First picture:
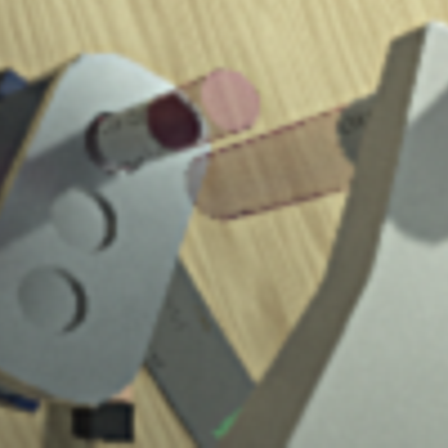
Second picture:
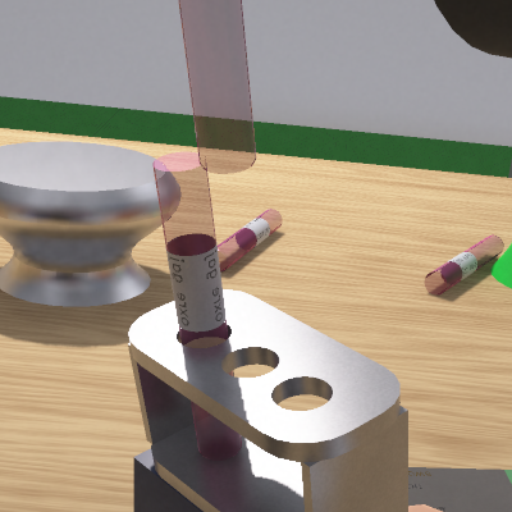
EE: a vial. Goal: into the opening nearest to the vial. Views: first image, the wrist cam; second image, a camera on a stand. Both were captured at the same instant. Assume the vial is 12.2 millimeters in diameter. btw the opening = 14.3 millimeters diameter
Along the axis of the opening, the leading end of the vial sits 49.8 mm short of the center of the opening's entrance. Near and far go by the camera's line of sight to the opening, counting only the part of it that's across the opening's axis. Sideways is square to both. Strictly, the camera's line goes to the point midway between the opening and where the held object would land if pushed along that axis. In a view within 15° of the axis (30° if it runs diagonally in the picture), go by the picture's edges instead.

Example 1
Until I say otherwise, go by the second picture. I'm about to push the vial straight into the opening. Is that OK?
Yes. It's lined up and straight, so slide it straight in.
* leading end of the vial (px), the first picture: (215, 187)
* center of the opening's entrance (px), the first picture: (84, 219)
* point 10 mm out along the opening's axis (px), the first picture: (107, 214)
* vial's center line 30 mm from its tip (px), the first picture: (324, 154)
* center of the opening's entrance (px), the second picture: (250, 362)
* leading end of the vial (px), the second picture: (228, 164)
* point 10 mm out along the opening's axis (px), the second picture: (246, 326)
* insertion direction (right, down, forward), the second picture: [0.06, 0.80, 0.60]
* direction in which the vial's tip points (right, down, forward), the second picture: [0.06, 0.79, 0.60]
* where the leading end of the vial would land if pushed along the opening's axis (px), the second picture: (250, 362)
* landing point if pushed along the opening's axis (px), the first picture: (84, 220)
